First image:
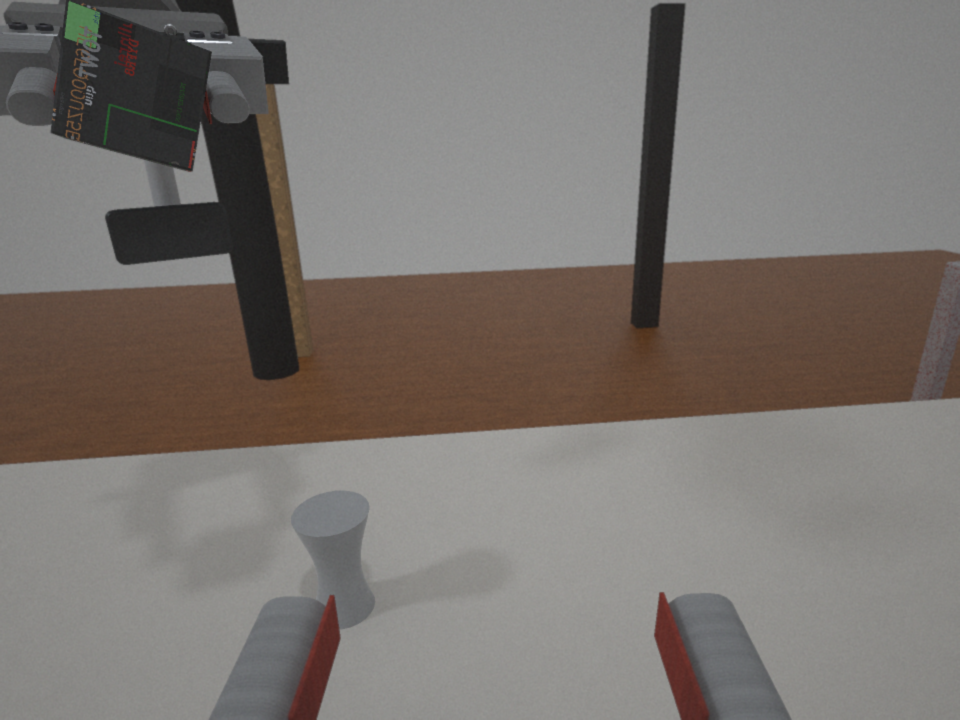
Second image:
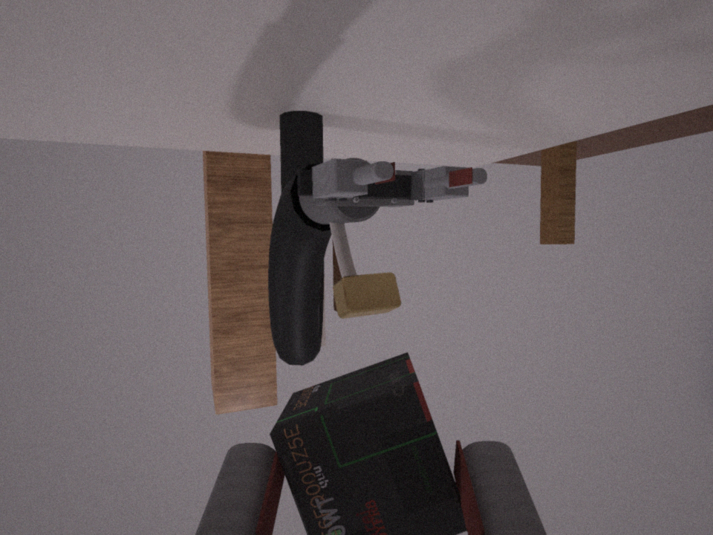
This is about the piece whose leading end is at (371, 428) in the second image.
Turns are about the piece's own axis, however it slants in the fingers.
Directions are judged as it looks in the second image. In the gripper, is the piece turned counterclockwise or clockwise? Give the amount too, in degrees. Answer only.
counterclockwise, 19°
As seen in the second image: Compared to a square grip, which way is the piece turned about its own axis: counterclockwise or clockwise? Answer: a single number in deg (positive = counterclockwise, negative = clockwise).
19
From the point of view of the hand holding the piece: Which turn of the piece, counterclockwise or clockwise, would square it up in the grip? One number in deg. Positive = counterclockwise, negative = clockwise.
-19
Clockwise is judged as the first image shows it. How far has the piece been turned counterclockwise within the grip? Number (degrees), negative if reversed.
-19
